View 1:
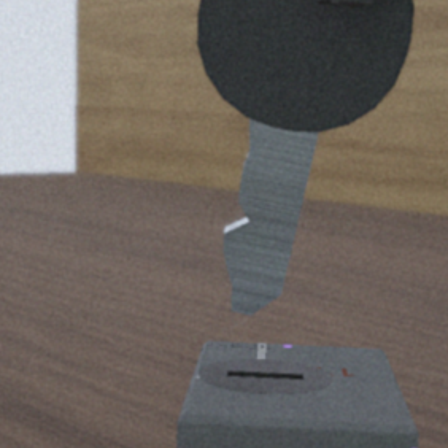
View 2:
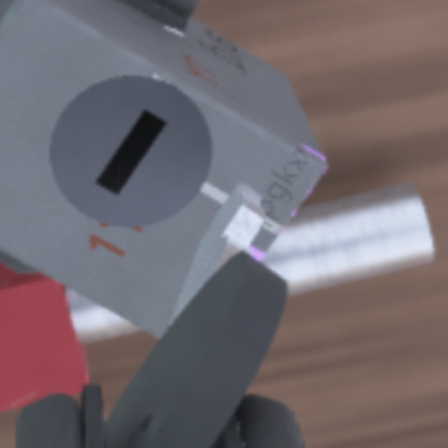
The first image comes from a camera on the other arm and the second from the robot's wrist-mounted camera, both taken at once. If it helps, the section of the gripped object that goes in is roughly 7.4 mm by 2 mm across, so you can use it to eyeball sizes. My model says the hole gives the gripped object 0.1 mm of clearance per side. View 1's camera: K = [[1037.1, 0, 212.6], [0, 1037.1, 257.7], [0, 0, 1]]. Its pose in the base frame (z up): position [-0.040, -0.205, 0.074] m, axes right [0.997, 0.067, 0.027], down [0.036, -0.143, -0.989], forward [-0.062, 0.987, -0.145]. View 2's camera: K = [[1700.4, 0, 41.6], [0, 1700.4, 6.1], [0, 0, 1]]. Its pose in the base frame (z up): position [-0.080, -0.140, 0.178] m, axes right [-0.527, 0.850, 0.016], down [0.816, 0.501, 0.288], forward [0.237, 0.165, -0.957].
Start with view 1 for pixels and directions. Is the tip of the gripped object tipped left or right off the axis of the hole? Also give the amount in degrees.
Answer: left, 10°

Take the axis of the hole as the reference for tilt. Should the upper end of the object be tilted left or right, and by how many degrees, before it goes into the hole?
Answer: Left, 10 degrees

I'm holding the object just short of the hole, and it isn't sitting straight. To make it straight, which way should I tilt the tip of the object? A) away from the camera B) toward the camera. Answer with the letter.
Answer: B

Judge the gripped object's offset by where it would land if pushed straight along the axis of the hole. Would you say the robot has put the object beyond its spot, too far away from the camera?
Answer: Yes

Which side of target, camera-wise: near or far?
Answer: Far.

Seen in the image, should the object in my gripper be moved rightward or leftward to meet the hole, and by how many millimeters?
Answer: Rightward, 2.7 mm

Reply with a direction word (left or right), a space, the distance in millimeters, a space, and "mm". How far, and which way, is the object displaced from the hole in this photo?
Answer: left 2.7 mm

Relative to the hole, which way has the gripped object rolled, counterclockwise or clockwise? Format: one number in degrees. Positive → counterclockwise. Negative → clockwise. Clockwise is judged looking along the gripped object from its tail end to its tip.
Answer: -1
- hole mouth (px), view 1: (265, 375)
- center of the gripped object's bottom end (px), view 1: (241, 309)
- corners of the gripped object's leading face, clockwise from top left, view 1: (232, 303), (252, 308), (251, 315), (231, 311)
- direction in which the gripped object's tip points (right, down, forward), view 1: [-0.19, 0.92, 0.36]
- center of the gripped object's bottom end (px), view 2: (243, 198)
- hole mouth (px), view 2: (131, 152)
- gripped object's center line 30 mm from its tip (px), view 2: (174, 396)
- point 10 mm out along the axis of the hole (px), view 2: (139, 201)
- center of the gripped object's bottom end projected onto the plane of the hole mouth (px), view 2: (235, 174)
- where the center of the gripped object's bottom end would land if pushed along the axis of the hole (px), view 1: (240, 354)
